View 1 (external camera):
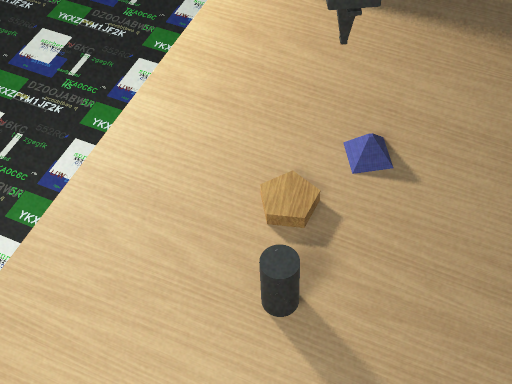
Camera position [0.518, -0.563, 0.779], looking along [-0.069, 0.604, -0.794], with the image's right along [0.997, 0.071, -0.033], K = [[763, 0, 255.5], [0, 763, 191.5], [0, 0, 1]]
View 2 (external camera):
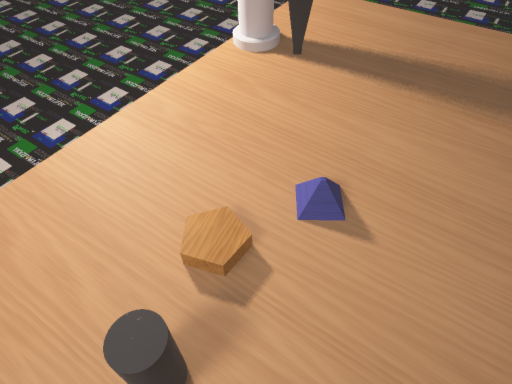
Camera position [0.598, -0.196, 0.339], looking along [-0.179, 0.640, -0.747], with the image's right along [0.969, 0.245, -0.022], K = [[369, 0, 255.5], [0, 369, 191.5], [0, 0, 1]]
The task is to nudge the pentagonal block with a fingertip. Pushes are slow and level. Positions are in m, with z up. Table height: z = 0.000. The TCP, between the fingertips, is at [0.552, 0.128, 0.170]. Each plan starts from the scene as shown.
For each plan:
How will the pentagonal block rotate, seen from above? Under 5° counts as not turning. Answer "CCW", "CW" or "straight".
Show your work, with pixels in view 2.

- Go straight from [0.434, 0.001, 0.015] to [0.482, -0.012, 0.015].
Center of mass: [215, 239]
Path: [160, 233] to [197, 252]
Looking along the push, its line passes 0.023 m right of the center of mass.
Pushing on the right turns it counterclockwise.
Answer: CCW

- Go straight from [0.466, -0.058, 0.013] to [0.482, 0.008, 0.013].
Center of mass: [215, 239]
Path: [165, 290] to [204, 237]
Looking along the push, its line passes 0.011 m left of the center of mass.
Pushing on the left turns it clockwise.
Answer: CW

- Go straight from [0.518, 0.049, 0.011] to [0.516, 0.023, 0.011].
Center of mass: [215, 239]
Path: [247, 215] to [239, 233]
Looking along the push, its line passes 0.022 m left of the center of mass.
Pushing on the left turns it clockwise.
Answer: CW

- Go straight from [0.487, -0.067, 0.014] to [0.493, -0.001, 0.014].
Center of mass: [215, 239]
Path: [182, 302] to [210, 246]
The line of the push goes through the center of mass.
That leaves almost no lever to turn it.
Answer: straight

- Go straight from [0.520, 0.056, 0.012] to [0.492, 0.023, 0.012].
Center of mass: [215, 239]
Path: [249, 210] to [218, 228]
Looking along the push, its line passes 0.010 m right of the center of mass.
Pushing on the right turns it counterclockwise.
Answer: CCW

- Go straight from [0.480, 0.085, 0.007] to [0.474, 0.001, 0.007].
Center of mass: [215, 239]
Path: [224, 189] to [195, 244]
Looking along the push, its line passes 0.019 m right of the center of mass.
Pushing on the right turns it counterclockwise.
Answer: CCW

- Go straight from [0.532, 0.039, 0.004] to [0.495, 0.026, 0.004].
Center of mass: [215, 239]
Path: [256, 228] to [222, 231]
Looking along the push, its line passes 0.015 m right of the center of mass.
Pushing on the right turns it counterclockwise.
Answer: CCW

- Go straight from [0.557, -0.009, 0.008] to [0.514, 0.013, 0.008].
Center of mass: [215, 239]
Path: [268, 268] to [234, 242]
Looking along the push, its line passes 0.013 m right of the center of mass.
Pushing on the right turns it counterclockwise.
Answer: CCW
